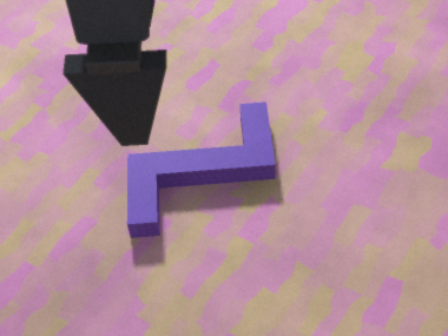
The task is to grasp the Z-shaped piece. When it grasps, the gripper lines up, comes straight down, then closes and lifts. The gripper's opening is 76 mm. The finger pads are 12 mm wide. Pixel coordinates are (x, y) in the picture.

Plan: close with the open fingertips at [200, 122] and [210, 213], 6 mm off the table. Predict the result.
It's held firmly, and lifts cleanly.
